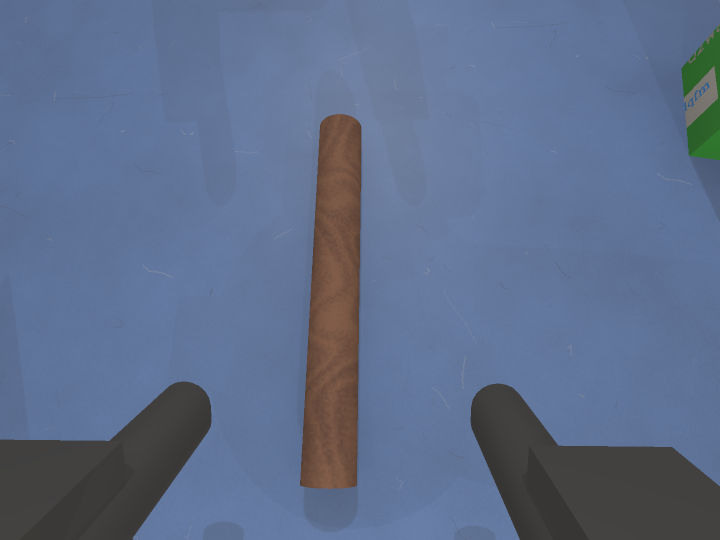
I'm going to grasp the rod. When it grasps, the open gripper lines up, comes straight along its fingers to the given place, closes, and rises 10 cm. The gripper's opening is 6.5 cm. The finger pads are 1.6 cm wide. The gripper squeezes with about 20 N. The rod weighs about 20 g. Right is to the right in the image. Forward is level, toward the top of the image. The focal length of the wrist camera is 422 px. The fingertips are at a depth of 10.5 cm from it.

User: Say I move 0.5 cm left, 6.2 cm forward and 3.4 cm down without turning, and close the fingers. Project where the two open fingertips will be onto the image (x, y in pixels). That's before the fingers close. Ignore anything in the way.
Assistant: (249, 242) and (421, 241)

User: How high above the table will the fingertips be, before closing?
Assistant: 1.0 cm

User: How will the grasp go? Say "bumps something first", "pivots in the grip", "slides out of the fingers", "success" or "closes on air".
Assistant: success
